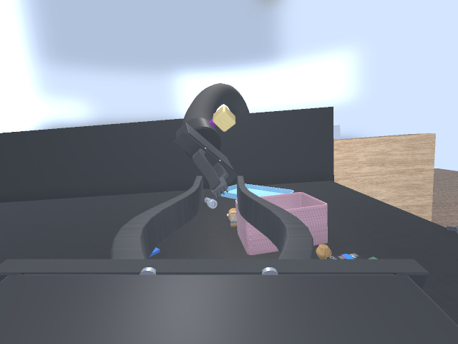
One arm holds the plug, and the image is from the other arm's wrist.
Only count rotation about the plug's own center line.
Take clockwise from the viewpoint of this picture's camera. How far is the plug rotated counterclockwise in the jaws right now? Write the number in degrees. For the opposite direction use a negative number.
-15.8
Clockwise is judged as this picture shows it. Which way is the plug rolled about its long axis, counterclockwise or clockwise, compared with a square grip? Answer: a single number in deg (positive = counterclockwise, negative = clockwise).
-15.8
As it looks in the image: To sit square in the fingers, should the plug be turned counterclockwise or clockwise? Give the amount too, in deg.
Counterclockwise, 15.8°
